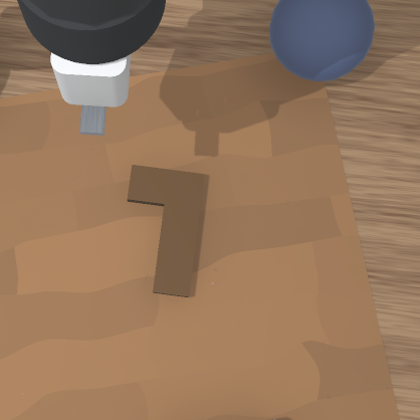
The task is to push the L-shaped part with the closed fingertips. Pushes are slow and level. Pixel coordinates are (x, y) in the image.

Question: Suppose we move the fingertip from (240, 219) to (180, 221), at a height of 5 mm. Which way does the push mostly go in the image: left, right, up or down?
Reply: left

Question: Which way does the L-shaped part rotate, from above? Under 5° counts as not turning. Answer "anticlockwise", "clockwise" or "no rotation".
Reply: no rotation
